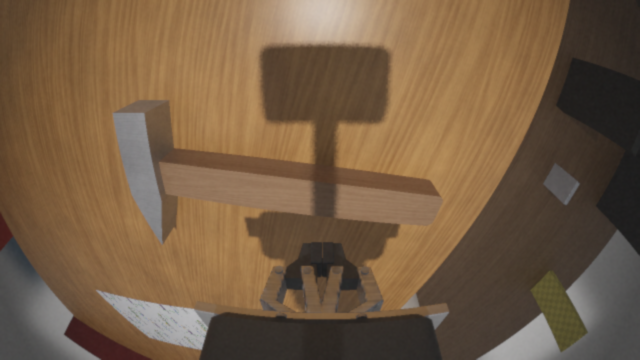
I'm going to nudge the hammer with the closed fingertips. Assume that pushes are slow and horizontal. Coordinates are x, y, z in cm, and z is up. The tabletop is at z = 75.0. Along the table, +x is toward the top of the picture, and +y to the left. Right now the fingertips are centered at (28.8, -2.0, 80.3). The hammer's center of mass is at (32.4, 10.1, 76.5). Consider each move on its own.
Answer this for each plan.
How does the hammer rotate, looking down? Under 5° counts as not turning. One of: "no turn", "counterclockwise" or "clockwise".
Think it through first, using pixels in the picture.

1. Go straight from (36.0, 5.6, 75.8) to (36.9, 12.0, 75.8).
Center of mass: (163, 168)
Path: (207, 115) to (135, 112)
Looking along the push, its line passes 4.2 cm right of the center of mass.
Pushing on the right turns it counterclockwise.
Answer: counterclockwise

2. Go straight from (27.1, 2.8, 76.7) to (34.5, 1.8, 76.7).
Center of mass: (163, 168)
Path: (261, 227) to (261, 138)
Looking along the push, its line passes 7.9 cm right of the center of mass.
Pushing on the right turns it counterclockwise.
Answer: counterclockwise

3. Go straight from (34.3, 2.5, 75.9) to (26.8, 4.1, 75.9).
Center of mass: (163, 168)
Path: (254, 137) to (248, 224)
Looking along the push, its line passes 7.0 cm left of the center of mass.
Pushing on the left turns it clockwise.
Answer: clockwise

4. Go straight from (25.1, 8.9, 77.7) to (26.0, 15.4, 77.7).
Center of mass: (163, 168)
Path: (196, 248) to (138, 234)
Looking along the push, its line passes 7.0 cm left of the center of mass.
Pushing on the left turns it clockwise.
Answer: clockwise

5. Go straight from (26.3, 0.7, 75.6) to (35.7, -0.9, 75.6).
Center of mass: (163, 168)
Path: (290, 227) to (306, 114)
Looking along the push, its line passes 10.3 cm right of the center of mass.
Pushing on the right turns it counterclockwise.
Answer: counterclockwise
